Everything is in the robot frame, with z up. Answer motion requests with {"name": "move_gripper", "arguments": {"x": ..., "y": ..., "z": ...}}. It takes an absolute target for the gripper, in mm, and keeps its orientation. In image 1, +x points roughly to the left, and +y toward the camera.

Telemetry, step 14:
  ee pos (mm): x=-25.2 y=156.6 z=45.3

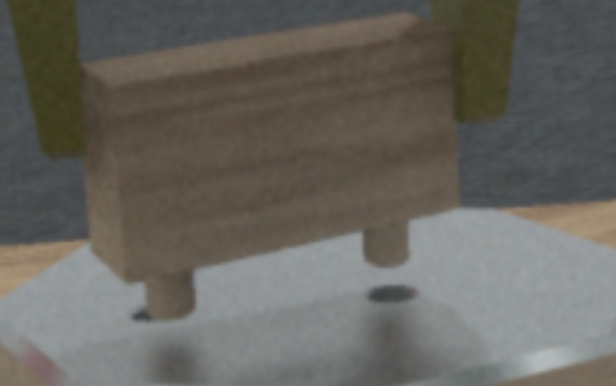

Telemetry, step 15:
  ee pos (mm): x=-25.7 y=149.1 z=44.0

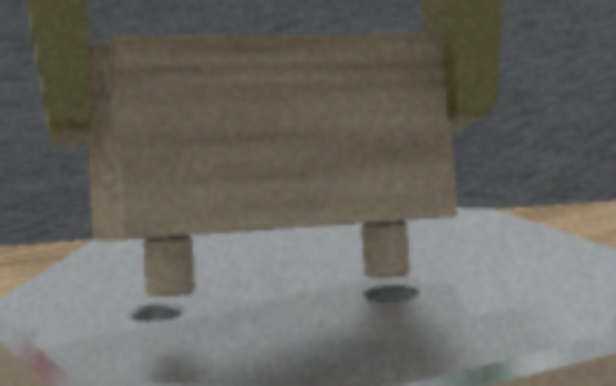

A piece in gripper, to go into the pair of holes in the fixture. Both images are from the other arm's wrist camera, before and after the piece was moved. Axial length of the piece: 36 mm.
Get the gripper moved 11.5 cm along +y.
{"name": "move_gripper", "arguments": {"x": -25.7, "y": 264.1, "z": 44.0}}
